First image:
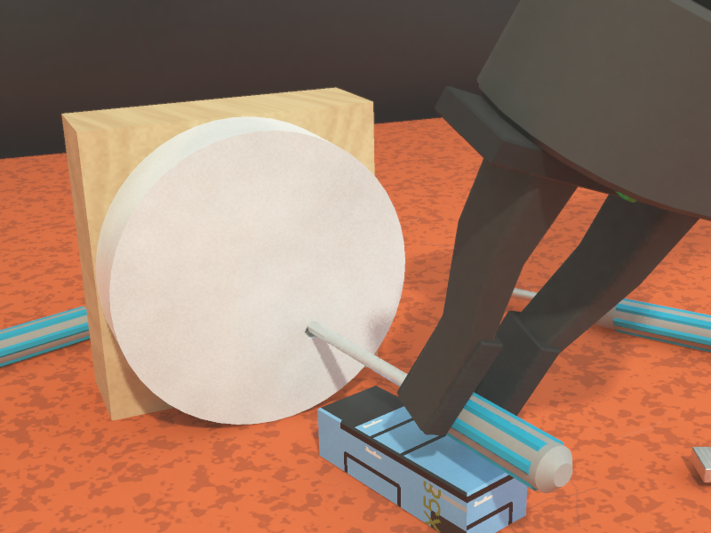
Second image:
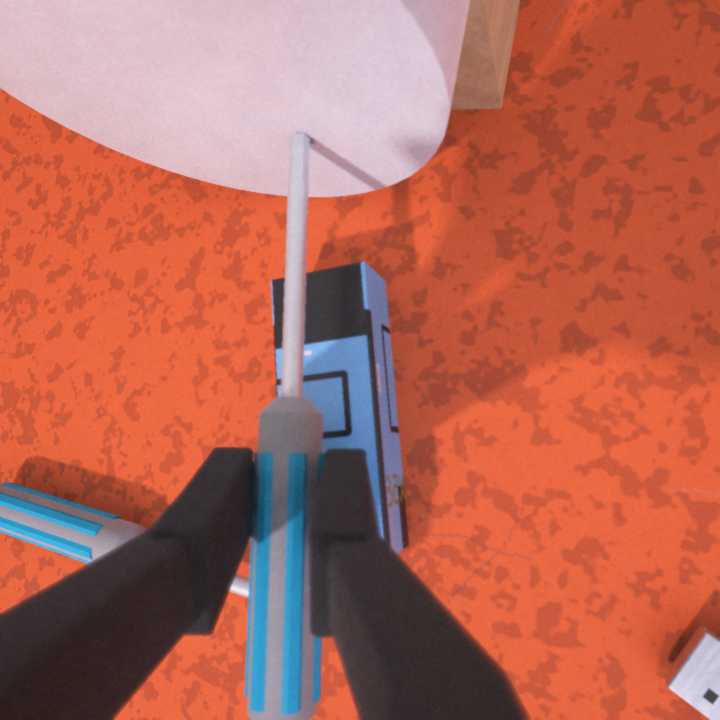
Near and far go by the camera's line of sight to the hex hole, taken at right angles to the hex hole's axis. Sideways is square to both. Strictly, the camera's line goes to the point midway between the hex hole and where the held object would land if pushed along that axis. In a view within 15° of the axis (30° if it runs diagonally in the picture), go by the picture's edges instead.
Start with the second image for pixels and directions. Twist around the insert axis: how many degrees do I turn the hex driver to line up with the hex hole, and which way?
19.4°, counterclockwise
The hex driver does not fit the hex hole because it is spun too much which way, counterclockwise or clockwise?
clockwise
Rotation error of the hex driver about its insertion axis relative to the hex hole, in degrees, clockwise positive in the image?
+19.4
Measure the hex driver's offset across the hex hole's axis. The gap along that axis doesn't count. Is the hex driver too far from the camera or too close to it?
Too close to the camera, by 1.6 mm.
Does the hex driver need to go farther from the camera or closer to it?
Farther from the camera, by 1.6 mm.
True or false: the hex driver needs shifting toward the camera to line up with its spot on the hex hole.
False
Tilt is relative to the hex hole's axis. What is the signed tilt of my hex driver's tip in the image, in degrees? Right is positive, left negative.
-8.9°
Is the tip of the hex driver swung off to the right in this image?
No.
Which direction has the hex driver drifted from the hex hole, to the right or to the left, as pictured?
It has drifted to the left.
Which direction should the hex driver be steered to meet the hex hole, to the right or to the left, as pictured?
It should be steered to the right.
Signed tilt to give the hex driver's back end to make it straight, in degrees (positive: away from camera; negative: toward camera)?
+5.9°
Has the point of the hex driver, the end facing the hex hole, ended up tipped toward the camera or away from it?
Away from it
